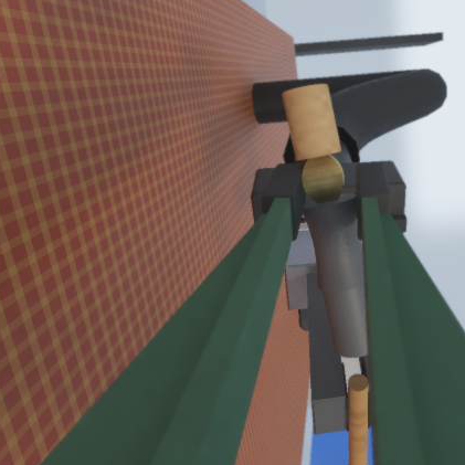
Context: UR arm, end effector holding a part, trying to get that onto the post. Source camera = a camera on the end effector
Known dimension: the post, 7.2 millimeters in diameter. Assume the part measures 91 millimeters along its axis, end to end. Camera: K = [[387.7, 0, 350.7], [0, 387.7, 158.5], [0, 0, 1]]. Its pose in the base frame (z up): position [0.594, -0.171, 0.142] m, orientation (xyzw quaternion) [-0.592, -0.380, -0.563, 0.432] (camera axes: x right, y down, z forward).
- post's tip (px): [358, 382]
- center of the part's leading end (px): [358, 343]
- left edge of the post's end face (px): [347, 382]
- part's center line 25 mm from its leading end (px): [344, 276]
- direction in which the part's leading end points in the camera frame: [0.20, 0.98, 0.06]
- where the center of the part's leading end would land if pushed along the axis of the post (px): [358, 370]
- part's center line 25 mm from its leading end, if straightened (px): [358, 285]
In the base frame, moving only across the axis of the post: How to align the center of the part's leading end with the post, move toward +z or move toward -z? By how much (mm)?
0.6 mm -z
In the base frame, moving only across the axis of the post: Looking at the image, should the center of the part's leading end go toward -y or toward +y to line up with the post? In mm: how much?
5.0 mm -y
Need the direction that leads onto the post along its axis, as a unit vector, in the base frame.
[1.00, 0.00, -0.07]
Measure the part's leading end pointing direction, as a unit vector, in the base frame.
[0.95, -0.28, 0.12]
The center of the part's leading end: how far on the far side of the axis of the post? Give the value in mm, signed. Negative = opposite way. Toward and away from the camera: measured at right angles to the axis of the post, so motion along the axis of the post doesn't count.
5.0
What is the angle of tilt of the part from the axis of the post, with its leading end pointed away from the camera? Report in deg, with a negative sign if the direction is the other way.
-16
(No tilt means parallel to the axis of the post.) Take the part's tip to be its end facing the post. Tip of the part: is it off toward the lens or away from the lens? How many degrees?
Toward the lens, 16°
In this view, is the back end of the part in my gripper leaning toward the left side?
Yes
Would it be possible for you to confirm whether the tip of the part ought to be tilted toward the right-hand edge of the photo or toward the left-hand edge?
It ought to be tilted toward the left-hand edge.
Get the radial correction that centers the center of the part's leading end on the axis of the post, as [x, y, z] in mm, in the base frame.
[0.0, -5.0, -0.6]
